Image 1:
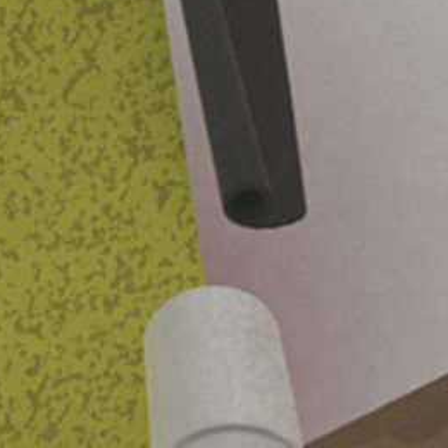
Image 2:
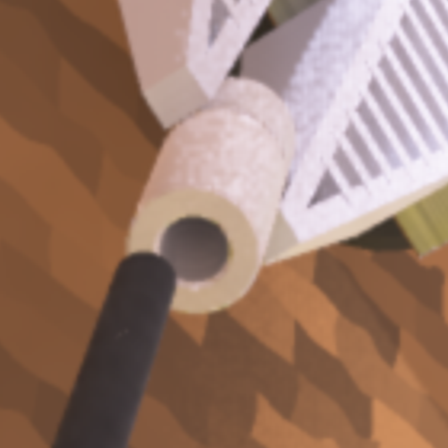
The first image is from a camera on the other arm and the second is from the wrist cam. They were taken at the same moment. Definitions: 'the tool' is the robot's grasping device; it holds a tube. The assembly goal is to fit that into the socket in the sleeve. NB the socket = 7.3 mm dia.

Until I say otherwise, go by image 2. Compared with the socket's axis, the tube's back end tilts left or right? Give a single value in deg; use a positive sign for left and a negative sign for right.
-1

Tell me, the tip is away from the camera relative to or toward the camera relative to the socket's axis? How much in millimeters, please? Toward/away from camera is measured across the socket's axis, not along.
5.7 mm toward
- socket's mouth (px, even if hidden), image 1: (211, 339)
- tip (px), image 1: (247, 204)
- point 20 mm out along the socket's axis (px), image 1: (196, 230)
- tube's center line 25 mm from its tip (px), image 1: (223, 101)
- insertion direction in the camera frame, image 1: [0.00, 0.44, -0.90]
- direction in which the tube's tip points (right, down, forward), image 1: [0.02, 0.45, -0.89]
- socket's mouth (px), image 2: (193, 251)
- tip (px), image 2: (145, 281)
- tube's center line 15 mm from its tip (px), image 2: (120, 353)
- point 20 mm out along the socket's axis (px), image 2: (162, 336)
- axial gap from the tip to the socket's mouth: 21.9 mm
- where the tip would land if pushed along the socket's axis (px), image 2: (179, 190)
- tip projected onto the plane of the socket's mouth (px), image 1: (271, 320)

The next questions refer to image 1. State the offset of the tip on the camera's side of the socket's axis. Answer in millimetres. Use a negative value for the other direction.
1.2
